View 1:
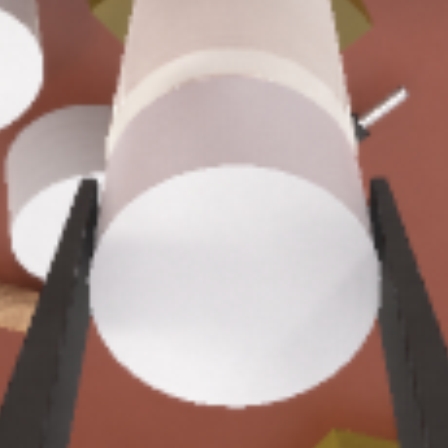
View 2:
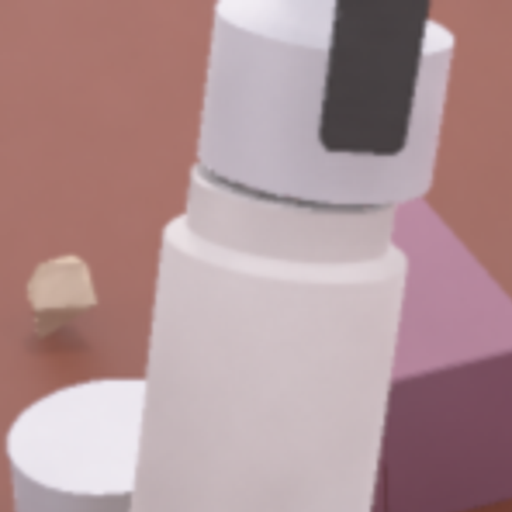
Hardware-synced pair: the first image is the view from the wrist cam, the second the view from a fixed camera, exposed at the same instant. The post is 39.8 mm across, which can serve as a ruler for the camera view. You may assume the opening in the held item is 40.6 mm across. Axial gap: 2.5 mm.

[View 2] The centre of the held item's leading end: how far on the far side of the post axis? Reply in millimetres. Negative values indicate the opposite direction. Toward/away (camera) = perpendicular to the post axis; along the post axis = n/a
0.7
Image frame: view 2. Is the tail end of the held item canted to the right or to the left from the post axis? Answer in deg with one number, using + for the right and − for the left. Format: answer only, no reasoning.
0.3
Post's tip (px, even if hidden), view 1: (231, 198)
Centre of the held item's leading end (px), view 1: (232, 189)
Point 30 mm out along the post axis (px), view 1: (230, 306)
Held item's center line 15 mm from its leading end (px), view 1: (233, 240)
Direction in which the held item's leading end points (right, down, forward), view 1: [-0.02, -0.38, 0.93]
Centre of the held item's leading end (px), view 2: (314, 169)
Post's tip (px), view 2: (294, 181)
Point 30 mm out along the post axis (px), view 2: (315, 25)
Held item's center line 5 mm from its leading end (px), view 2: (317, 144)
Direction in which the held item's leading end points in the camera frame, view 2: [-0.13, 0.89, 0.43]
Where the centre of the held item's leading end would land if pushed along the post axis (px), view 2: (312, 182)
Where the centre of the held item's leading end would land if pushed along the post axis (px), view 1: (232, 181)
